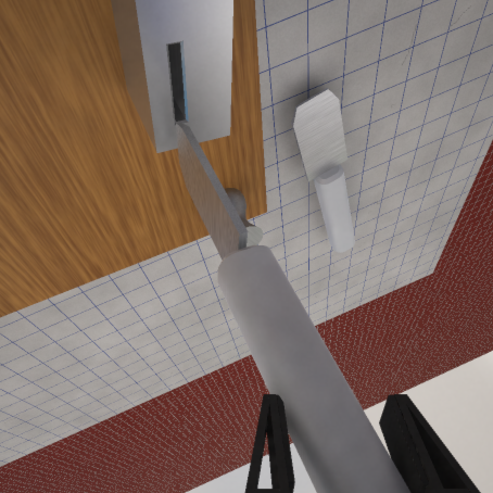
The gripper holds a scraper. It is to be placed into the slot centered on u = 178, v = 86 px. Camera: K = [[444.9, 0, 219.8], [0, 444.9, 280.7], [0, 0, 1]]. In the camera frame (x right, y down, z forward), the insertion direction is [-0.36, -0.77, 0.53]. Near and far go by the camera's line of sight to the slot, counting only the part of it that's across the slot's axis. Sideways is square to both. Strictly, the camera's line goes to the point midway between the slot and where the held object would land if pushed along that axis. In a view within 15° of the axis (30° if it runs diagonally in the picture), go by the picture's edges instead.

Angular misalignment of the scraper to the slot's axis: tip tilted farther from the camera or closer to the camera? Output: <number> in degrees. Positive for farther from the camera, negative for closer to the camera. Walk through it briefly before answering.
If it were straight, the scraper would be seen about 40° from end-on
It's seen about 42° from end-on
Its tail end leans 42 - 40 = 2° farther from the camera, so its tip points closer to the camera
Answer: -2

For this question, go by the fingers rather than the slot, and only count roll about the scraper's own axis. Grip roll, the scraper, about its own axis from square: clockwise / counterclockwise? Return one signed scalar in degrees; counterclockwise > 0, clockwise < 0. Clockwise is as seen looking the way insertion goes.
-1

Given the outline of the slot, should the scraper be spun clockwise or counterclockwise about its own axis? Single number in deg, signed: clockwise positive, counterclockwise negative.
0

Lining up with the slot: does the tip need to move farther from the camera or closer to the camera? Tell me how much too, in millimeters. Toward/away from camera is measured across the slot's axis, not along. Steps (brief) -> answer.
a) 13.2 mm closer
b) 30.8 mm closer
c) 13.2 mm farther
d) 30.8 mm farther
Tip at (179, 142), slot at (178, 86)
Gap along the axis ≈ 6.0 mm
Pushed straight in, it lands at (173, 131)
Its miss has a component of 36.3 px farther from the camera
Scale that way ≈ 2.75 px/mm
Offset = 36.3 / 2.75 = 13.2 mm
Answer: a

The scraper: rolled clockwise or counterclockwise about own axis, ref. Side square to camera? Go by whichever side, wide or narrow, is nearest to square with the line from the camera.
clockwise

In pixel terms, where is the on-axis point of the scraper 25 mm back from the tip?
(207, 196)

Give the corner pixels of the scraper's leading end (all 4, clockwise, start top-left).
(175, 122), (179, 121), (182, 161), (179, 162)

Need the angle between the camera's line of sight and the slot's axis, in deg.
35

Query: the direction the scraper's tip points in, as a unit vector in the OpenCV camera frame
[-0.37, -0.78, 0.51]
